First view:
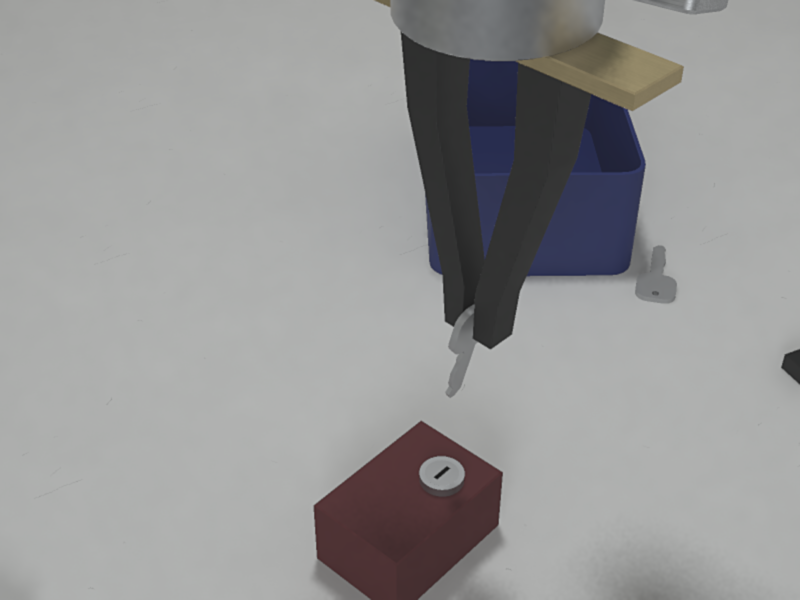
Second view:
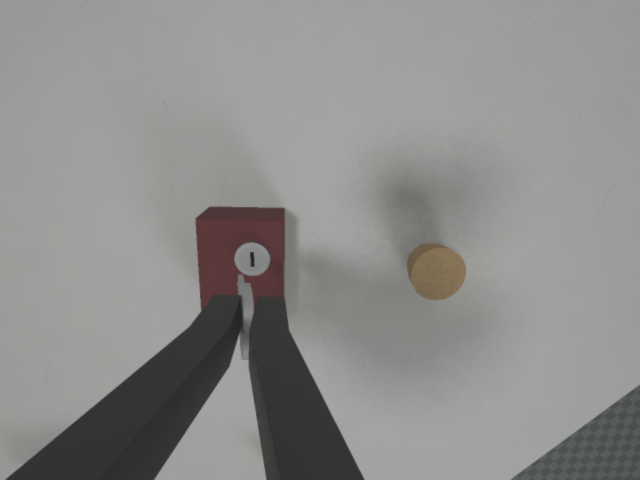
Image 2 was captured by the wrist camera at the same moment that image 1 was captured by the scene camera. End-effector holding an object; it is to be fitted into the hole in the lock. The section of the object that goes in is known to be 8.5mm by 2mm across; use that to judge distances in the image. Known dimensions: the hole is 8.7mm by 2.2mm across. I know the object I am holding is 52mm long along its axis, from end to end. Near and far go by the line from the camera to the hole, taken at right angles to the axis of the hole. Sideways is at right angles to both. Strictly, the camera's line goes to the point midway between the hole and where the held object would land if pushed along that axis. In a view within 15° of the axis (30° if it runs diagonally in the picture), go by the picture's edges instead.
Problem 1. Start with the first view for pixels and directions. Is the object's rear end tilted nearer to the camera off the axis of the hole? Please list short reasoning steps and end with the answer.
Tip at (450, 395)
30 mm back along its center line: (467, 344)
If it were straight, that would be at (452, 338)
The difference has a component of 3.7 px nearer to the camera
At about 1.69 px/mm, that's 3.7 / 1.69 = 2.2 mm
Its rear end leans asin(2.2 / 30) = 4° that way, so its tip points further from the camera
=> yes
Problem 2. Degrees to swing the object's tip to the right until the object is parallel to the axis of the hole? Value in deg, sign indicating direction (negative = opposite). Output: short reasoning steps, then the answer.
Tip at (450, 395)
30 mm back along its center line: (467, 344)
If it were straight, that would be at (452, 338)
The difference has a component of 14.9 px to the right
At about 2.59 px/mm, that's 14.9 / 2.59 = 5.8 mm
Its rear end leans asin(5.8 / 30) = 11° that way, so its tip points to the left
=> 11
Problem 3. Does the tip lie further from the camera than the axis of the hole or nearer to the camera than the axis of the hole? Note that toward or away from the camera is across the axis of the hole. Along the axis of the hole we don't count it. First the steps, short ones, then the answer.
The first view: tip at (450, 395), hole at (442, 472)
The second view: tip at (240, 281), hole at (252, 259)
Let g be the gap along the axis, d the offset away from the first view's camera, and s the offset to the right in the first view
s ≈ 2.3 mm
In the first view it looks 31.0 mm out along the axis: 0.68 g + 0.73 d = 31.0
In the second view it looks -1.6 mm across the axis (right is positive): -0.86 d + 0.52 s = -1.6
Solving: g = 42.1 mm, d = 3.3 mm
=> further
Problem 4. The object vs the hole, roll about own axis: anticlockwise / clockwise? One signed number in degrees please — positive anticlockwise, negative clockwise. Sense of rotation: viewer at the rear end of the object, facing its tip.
-2
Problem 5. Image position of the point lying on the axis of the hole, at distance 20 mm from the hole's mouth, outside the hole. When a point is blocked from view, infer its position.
(443, 439)
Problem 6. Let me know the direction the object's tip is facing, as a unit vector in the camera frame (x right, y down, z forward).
[-0.19, 0.71, 0.67]
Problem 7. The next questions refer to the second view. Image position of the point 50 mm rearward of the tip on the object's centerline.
(247, 332)
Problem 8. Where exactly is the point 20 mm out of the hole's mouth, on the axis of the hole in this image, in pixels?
(247, 272)
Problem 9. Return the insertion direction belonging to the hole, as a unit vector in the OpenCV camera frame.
[-0.06, -0.27, 0.96]
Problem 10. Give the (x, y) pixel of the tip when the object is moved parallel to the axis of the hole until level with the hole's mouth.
(251, 252)
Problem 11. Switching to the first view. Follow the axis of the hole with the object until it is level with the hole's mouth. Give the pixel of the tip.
(447, 467)
